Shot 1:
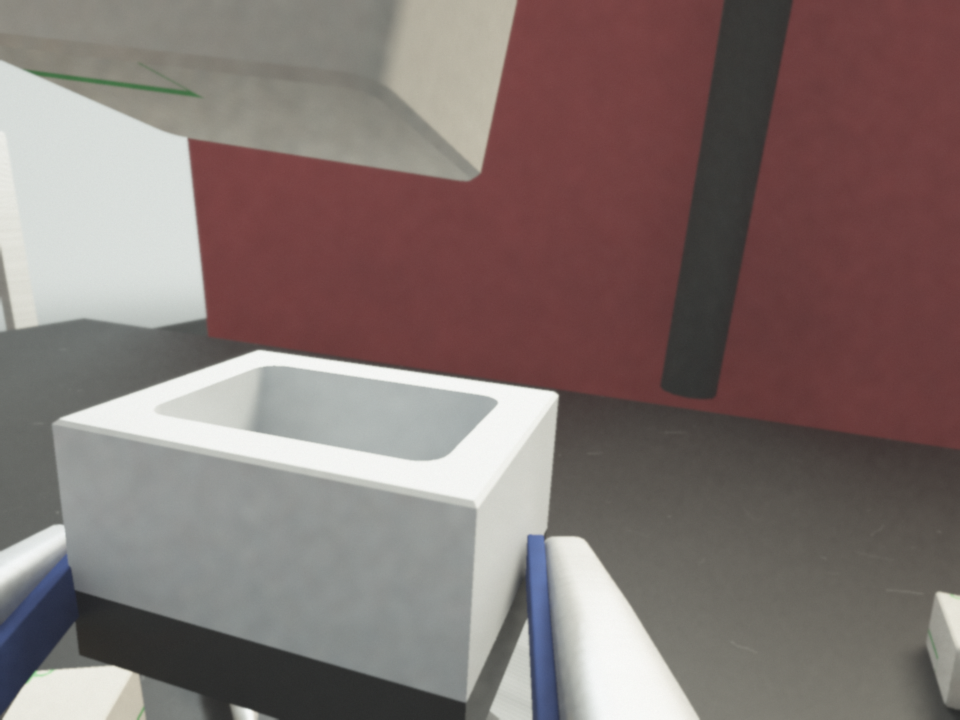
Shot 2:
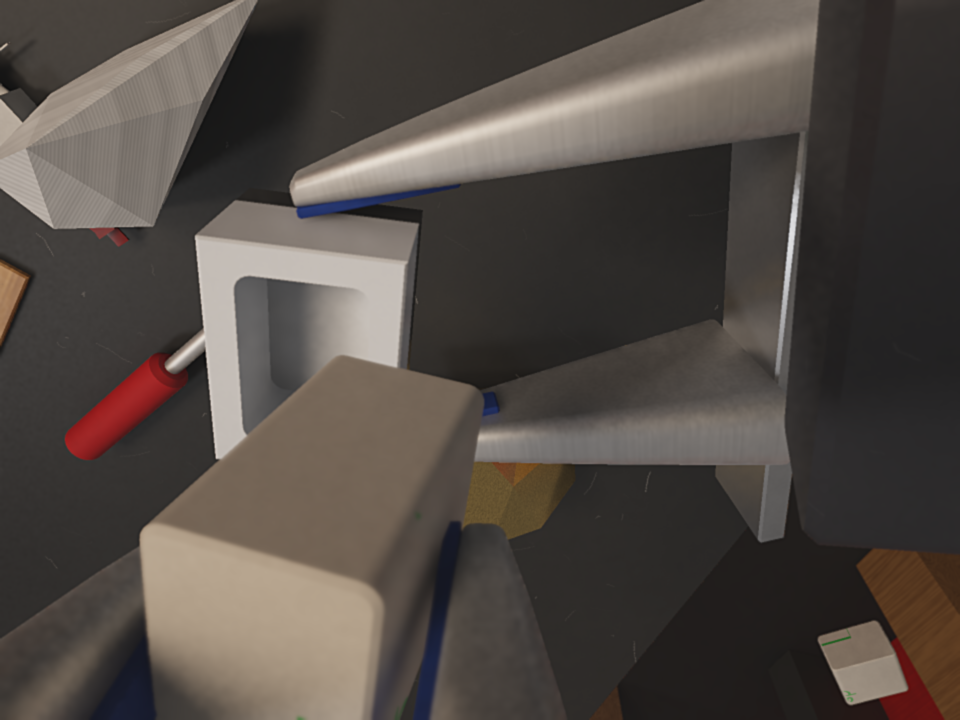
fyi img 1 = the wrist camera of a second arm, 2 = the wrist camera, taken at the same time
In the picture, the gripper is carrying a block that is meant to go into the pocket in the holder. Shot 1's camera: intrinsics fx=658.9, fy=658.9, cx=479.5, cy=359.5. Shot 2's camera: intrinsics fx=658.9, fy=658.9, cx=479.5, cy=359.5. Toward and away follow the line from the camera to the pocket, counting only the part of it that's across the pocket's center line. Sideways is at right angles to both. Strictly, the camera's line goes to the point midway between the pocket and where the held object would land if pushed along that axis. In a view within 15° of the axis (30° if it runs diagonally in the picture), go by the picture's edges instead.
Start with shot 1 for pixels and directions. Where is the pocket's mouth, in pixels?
x=335, y=404

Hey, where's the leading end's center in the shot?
x=242, y=119

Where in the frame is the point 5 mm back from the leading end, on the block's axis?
x=257, y=40

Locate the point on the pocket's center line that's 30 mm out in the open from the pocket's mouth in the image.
x=335, y=78

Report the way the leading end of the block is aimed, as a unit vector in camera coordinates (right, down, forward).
[-0.21, 0.98, 0.07]

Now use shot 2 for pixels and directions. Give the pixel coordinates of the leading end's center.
x=396, y=472

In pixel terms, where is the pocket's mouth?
x=302, y=370

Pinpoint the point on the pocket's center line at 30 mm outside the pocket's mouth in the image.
x=237, y=507

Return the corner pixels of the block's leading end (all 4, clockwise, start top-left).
x=336, y=355, x=482, y=390, x=450, y=578, x=324, y=542

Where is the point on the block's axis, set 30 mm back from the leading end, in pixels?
x=267, y=679

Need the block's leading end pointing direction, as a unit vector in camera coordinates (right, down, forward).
[0.22, -0.38, 0.90]

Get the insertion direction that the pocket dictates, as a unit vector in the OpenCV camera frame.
[0.01, -0.50, 0.86]

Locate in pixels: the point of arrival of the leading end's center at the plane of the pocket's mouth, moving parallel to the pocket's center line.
x=416, y=365

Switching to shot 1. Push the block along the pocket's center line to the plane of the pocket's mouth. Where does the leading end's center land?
x=255, y=476

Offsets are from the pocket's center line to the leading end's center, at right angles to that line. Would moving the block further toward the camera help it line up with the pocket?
No

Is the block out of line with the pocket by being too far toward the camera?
Yes

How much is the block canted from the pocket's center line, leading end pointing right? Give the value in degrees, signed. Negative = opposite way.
-12

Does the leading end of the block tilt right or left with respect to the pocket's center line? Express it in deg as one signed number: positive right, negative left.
-12

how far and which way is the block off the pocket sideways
6.6 mm left

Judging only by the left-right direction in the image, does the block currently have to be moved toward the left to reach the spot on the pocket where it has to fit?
No

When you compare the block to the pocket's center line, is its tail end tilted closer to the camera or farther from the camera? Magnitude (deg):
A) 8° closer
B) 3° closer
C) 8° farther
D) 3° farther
C

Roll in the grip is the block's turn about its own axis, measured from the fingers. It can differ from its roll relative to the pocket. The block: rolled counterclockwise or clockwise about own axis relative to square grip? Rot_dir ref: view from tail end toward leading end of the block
clockwise

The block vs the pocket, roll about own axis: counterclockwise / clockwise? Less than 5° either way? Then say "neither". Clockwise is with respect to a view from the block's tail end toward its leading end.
neither

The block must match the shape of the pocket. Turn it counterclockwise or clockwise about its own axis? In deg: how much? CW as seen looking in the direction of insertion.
counterclockwise, 1°

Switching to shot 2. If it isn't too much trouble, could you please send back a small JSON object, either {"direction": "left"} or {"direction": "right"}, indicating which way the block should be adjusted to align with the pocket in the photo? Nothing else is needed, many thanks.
{"direction": "left"}

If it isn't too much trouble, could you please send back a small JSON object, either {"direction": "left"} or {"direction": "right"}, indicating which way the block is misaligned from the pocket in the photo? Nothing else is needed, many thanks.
{"direction": "right"}
